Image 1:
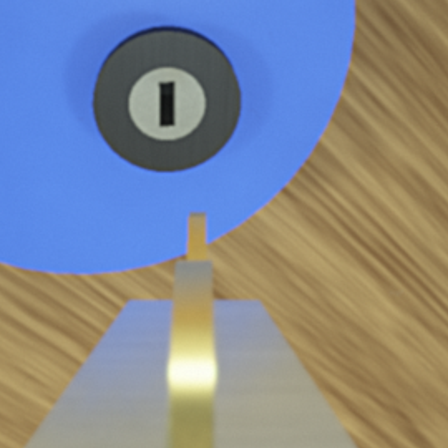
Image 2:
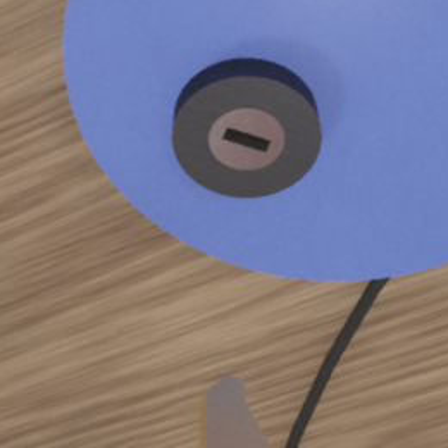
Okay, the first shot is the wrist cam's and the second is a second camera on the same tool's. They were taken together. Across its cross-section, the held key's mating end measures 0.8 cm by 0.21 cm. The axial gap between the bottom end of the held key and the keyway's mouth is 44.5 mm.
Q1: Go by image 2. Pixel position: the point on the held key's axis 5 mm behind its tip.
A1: (233, 421)
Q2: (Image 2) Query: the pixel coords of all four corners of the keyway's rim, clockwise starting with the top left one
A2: (227, 126), (271, 140), (265, 152), (221, 138)
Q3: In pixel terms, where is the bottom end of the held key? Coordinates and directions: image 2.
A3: (232, 382)
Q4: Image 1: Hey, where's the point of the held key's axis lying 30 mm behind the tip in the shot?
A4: (194, 366)
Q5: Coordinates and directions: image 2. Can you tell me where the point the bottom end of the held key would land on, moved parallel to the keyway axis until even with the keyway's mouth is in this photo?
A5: (229, 150)
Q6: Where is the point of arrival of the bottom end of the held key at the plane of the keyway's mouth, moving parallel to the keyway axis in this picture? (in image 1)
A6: (185, 115)
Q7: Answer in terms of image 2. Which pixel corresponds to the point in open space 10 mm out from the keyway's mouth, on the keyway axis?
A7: (248, 178)
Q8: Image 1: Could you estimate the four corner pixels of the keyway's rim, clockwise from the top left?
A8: (158, 81), (174, 81), (175, 126), (159, 126)
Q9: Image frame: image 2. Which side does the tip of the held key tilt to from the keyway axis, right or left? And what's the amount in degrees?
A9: left, 2 deg
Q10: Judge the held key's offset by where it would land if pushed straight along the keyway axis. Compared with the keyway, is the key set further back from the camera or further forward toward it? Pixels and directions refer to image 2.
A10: Further back
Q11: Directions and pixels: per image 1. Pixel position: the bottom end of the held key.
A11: (197, 219)
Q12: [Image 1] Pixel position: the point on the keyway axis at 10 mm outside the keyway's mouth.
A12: (167, 120)
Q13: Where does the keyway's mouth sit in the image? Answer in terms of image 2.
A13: (246, 139)
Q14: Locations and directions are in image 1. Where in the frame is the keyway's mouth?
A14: (167, 104)
